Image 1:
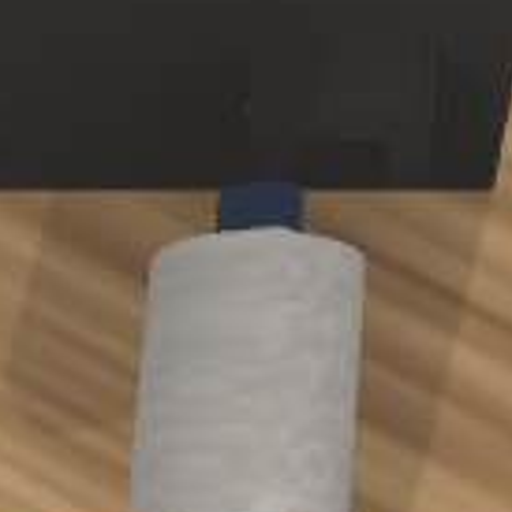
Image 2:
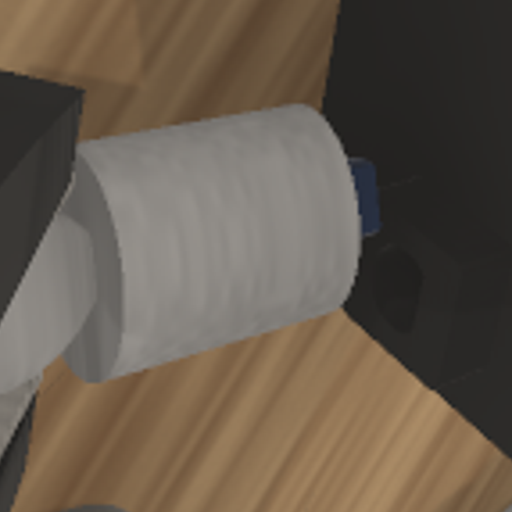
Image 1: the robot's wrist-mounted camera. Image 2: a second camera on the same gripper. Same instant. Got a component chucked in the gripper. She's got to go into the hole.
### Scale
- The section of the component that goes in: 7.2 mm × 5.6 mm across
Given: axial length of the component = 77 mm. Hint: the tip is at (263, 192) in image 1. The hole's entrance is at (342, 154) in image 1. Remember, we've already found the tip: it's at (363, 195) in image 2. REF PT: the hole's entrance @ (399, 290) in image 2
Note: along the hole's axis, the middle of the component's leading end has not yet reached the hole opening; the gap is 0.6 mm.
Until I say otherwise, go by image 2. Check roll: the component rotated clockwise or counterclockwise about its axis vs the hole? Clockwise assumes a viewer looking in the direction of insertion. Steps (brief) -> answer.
Across its tip, its midline runs from (359, 156) to (367, 234)
Matched to the hole, that would run from (372, 161) to (355, 229)
So it's rolled about 28° counterclockwise
So: counterclockwise
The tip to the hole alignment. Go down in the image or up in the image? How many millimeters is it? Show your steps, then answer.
Tip at (363, 195), hole at (399, 290)
Gap along the axis ≈ 0.6 mm
Pushed straight in, it lands at (368, 194)
Its miss has a component of 100.8 px up in the image
Scale that way ≈ 11.17 px/mm
Offset = 100.8 / 11.17 = 9.0 mm
So: 9.0 mm down
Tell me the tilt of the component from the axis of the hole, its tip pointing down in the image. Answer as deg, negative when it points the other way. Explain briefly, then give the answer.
Tip at (363, 195)
30 mm back along its center line: (63, 267)
If it were straight, that would be at (61, 286)
The difference has a component of 17.1 px up in the image
At about 13.04 px/mm, that's 17.1 / 13.04 = 1.3 mm
Its rear end leans asin(1.3 / 30) = 2° that way, so its tip points down in the image
So: +2
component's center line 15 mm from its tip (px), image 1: (248, 367)
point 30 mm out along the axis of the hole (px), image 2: (101, 398)
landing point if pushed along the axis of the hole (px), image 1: (263, 186)
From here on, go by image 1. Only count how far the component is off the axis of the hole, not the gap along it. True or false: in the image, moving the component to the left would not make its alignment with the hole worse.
False
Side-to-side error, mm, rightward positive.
-6.3 mm
